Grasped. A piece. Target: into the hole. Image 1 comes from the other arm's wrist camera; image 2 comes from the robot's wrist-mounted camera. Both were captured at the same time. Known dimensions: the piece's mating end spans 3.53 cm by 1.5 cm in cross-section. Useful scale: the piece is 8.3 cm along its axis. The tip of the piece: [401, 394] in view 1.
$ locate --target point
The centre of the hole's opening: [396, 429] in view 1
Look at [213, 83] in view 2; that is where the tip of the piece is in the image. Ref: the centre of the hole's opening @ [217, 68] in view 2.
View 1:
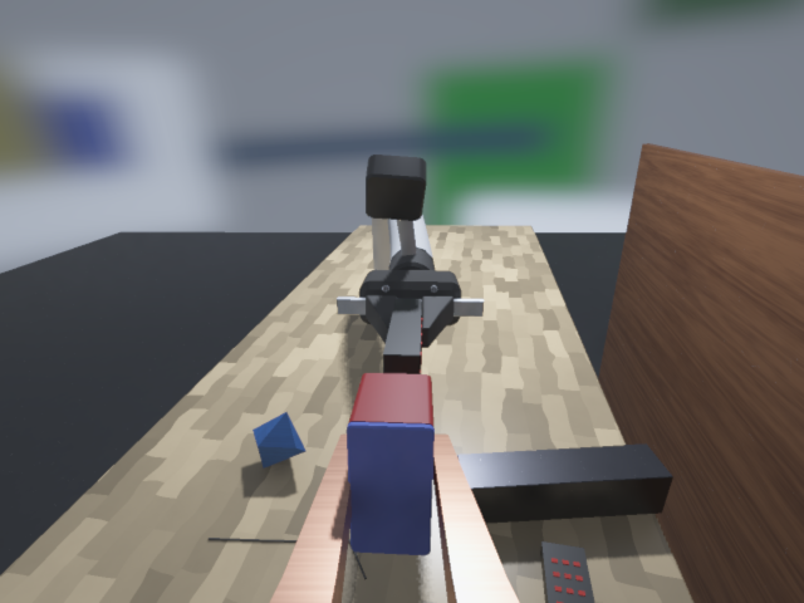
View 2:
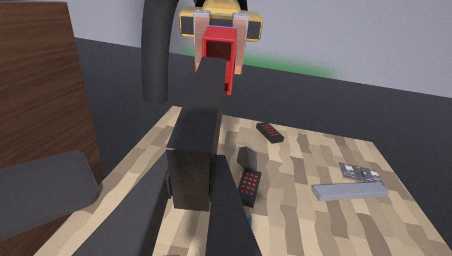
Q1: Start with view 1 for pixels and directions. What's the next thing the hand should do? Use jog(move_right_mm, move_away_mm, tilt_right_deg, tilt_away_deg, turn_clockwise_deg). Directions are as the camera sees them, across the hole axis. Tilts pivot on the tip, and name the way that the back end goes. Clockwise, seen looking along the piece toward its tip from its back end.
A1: jog(-0.6, 0.6, 0, 0, 0)
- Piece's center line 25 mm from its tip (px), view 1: [404, 368]
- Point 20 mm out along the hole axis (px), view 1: [399, 401]
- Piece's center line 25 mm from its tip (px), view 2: [208, 103]
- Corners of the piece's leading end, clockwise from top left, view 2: [203, 56], [226, 58], [222, 106], [202, 104]
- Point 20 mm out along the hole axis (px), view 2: [215, 80]
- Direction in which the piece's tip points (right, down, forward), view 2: [0.06, -0.62, 0.79]
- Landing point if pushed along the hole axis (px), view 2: [216, 68]
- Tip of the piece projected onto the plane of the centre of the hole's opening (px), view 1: [398, 427]
